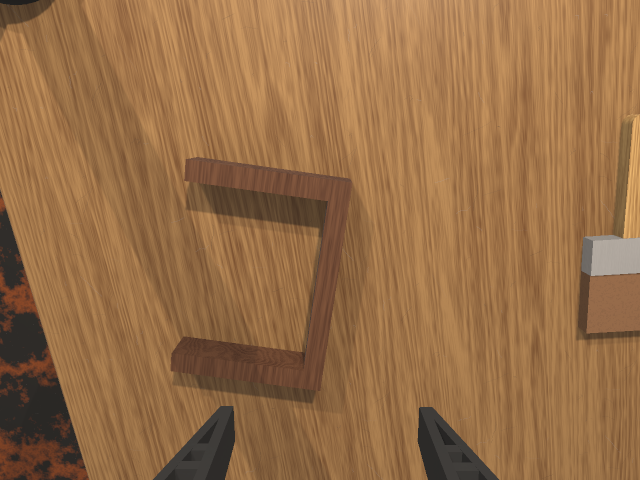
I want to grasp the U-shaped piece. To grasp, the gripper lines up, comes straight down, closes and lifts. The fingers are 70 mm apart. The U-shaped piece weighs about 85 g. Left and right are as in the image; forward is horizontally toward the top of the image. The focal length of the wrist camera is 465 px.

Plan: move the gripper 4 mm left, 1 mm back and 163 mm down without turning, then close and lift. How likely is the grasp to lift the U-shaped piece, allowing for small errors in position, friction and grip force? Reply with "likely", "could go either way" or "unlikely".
likely

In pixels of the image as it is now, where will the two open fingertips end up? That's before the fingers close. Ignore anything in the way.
(272, 287) and (369, 287)

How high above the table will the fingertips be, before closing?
16 mm

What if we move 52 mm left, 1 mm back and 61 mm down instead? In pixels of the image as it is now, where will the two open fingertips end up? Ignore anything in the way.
(156, 350) and (292, 351)

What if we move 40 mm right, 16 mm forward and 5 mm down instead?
(339, 378) and (523, 379)

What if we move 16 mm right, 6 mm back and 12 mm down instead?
(279, 419) and (450, 420)

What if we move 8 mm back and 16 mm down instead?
(242, 415) and (410, 416)
